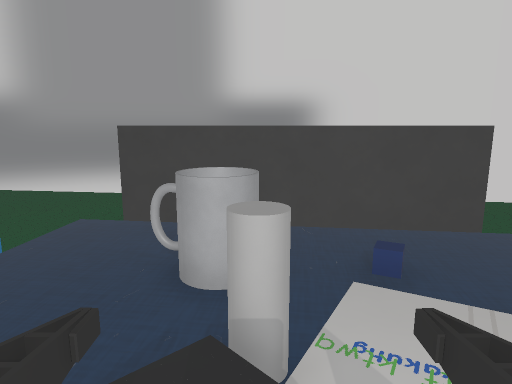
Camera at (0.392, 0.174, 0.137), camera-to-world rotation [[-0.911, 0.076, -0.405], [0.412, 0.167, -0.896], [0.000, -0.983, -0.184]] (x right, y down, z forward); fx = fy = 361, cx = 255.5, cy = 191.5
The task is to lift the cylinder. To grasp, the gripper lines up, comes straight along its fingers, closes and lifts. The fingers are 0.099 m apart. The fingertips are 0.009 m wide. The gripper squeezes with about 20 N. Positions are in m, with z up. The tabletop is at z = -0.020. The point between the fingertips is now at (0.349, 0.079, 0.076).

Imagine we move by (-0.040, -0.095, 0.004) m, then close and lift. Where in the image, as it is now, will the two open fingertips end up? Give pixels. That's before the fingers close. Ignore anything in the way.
(169, 222) and (335, 222)

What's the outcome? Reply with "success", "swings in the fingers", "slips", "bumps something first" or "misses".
success

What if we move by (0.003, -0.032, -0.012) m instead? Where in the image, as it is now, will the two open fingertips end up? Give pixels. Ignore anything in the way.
(92, 310) and (341, 311)

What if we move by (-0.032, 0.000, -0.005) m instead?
(199, 314) and (479, 314)
